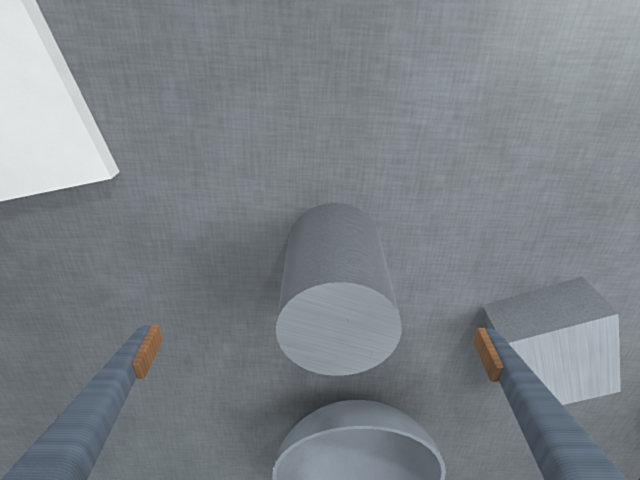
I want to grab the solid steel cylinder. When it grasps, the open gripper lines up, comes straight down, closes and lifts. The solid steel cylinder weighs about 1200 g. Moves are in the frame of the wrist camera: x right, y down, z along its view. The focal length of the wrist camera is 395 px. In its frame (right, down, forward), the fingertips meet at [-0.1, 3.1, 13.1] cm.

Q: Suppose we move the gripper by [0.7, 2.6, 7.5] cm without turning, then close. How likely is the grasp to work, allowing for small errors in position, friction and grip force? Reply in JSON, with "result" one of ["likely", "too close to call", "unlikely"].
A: {"result": "unlikely"}

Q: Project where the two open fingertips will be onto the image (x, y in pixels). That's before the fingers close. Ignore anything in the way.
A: [233, 348] and [432, 349]

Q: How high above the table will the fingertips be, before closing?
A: 4.8 cm
